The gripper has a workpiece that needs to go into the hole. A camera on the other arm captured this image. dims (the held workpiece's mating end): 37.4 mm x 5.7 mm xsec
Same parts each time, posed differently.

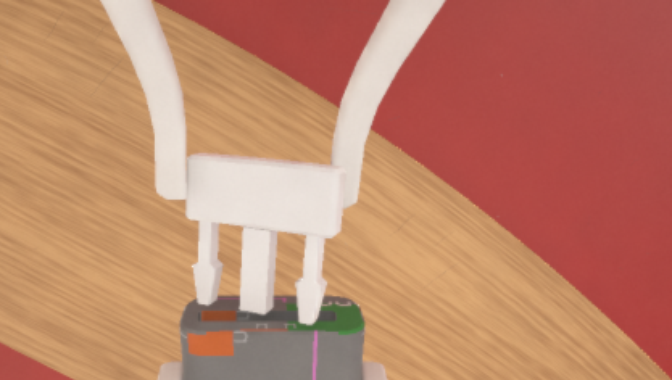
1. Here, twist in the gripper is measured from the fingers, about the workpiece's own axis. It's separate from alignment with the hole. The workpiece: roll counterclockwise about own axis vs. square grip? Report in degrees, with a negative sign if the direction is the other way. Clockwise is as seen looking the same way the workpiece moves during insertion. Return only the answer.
-21
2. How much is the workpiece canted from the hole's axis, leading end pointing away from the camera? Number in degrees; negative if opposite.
-2
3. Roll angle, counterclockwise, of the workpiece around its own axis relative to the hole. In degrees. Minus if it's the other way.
-21
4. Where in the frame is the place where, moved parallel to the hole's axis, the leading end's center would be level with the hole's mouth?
(256, 318)
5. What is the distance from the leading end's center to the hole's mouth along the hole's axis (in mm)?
2.5 mm

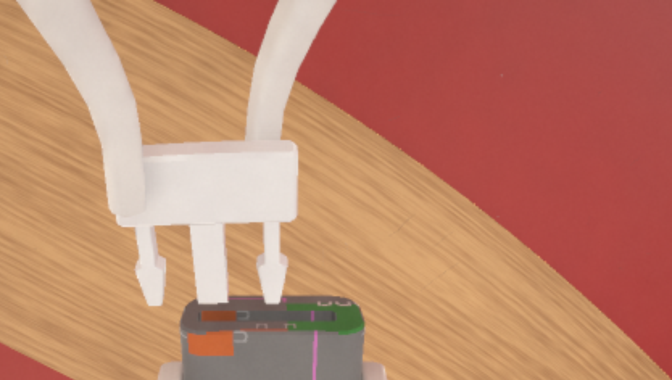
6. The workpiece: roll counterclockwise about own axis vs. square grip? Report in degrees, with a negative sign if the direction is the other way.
-31
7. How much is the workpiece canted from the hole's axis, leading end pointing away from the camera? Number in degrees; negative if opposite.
15
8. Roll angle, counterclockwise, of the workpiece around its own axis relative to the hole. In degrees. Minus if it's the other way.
0
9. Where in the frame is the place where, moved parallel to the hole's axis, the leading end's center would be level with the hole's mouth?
(215, 332)
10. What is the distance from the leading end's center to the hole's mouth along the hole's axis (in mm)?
10.0 mm

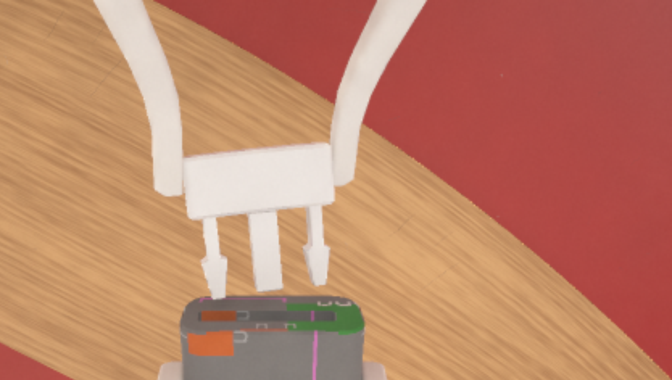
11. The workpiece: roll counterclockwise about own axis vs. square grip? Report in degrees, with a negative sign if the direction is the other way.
-7
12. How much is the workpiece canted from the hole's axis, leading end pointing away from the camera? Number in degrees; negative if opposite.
-3
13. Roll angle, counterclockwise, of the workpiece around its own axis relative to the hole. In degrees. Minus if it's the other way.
9
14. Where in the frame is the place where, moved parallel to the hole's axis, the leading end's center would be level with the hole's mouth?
(268, 299)
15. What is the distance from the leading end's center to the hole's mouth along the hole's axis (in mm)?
3.5 mm

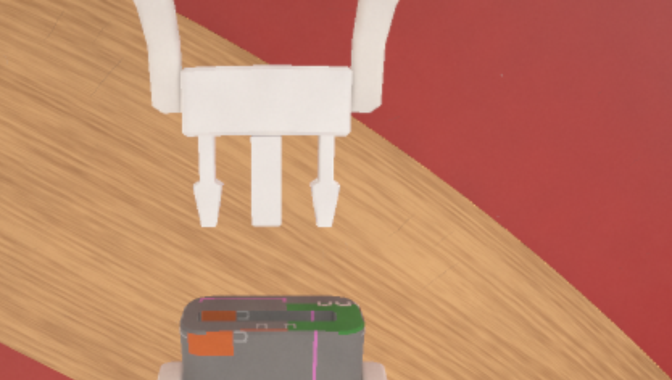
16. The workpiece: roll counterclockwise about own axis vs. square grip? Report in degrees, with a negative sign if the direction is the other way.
0
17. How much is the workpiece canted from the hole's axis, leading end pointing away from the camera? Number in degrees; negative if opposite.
0
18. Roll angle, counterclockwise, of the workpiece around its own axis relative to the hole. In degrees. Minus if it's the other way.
0
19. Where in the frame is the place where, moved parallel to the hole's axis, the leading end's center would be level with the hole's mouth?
(266, 315)
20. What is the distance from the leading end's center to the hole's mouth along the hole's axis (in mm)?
26.5 mm

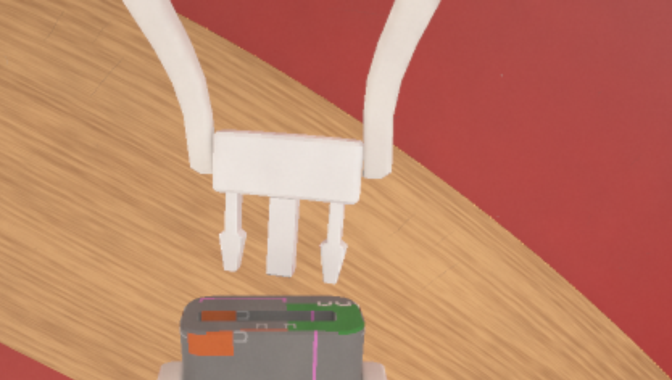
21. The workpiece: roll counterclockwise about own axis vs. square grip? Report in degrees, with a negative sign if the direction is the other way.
0
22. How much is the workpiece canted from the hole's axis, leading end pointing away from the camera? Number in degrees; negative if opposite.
0
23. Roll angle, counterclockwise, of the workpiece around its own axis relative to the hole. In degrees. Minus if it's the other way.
-13
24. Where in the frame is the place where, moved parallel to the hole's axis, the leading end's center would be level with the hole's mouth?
(280, 296)
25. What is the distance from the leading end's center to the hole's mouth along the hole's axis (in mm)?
7.3 mm

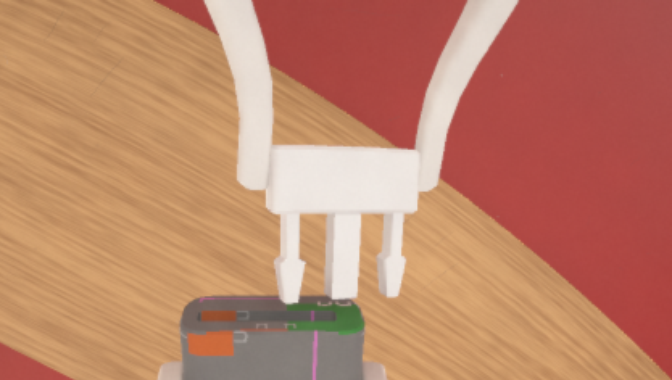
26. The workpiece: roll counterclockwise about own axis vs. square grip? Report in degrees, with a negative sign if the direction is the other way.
0
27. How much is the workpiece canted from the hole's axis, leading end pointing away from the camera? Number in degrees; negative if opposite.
-6
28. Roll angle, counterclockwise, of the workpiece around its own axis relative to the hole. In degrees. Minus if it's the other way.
16
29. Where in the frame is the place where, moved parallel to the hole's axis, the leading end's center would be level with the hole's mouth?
(339, 315)
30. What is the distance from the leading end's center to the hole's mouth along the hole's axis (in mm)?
5.7 mm

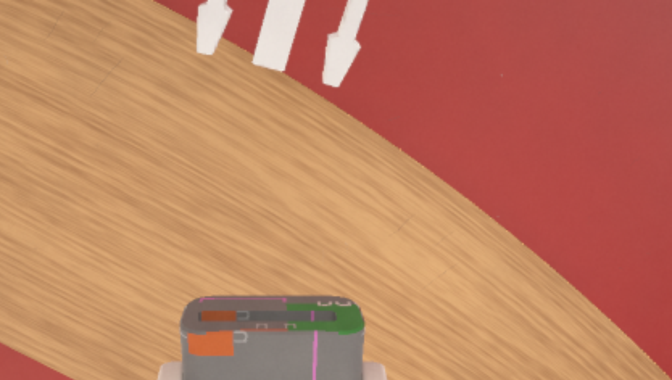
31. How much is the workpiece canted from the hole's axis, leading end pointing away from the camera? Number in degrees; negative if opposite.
17
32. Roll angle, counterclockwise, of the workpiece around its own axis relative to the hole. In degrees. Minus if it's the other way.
-1
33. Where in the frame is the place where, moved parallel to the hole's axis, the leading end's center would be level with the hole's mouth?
(269, 326)
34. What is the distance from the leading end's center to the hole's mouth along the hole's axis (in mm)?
67.8 mm

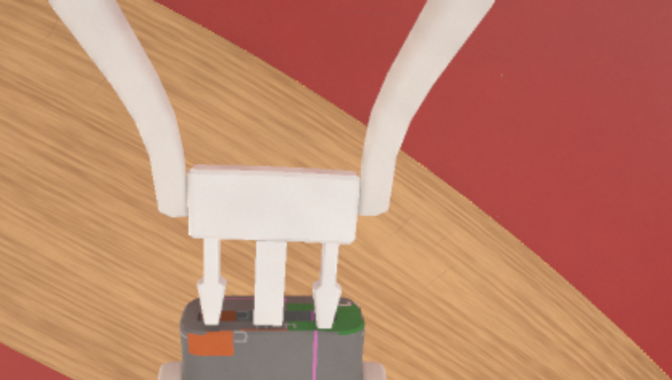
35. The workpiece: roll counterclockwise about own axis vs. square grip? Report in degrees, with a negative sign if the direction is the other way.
0
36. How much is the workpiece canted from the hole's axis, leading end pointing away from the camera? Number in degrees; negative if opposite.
1
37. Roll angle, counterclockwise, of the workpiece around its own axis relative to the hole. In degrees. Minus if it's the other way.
0
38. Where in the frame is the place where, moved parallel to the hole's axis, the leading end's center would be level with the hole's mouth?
(268, 325)
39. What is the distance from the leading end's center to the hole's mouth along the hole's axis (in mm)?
1.1 mm
